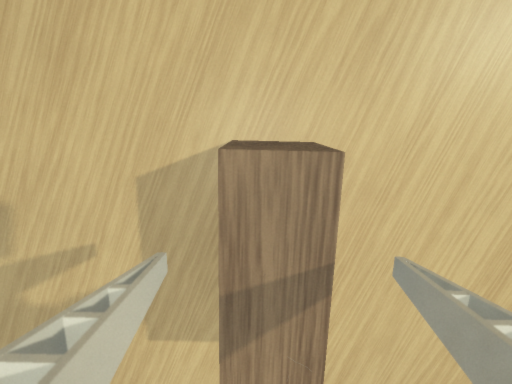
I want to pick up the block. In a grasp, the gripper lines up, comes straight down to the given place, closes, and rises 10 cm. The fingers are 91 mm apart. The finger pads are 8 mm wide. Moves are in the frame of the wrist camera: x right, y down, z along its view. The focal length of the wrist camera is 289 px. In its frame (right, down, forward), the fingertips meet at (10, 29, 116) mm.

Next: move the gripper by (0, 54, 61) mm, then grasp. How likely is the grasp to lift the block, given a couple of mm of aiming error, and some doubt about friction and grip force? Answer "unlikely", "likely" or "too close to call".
likely
